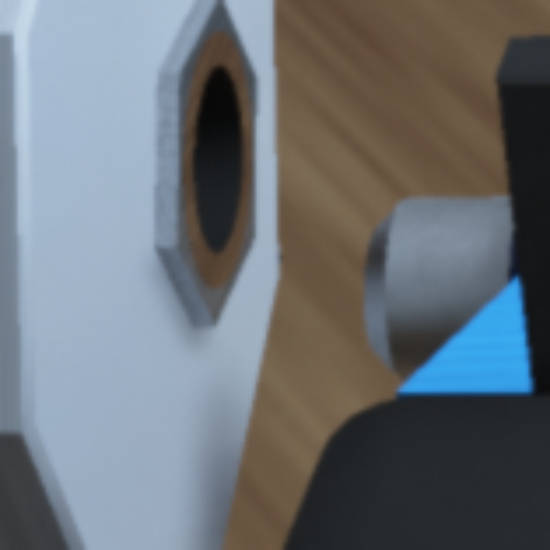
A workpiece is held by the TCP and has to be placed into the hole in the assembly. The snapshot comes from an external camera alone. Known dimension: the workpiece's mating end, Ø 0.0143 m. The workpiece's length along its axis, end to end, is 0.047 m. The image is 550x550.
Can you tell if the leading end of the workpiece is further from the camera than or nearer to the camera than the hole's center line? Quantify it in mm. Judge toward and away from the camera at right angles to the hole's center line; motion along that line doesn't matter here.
0 mm
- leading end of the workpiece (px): (378, 290)
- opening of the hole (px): (218, 159)
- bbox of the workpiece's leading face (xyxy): [363, 227, 391, 354]
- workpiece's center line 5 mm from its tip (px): (440, 289)
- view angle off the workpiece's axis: 77°
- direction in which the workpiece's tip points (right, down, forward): [-1.00, 0.03, 0.05]

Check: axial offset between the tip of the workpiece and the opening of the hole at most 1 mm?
no
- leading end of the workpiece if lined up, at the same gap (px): (380, 157)
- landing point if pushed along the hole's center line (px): (215, 292)
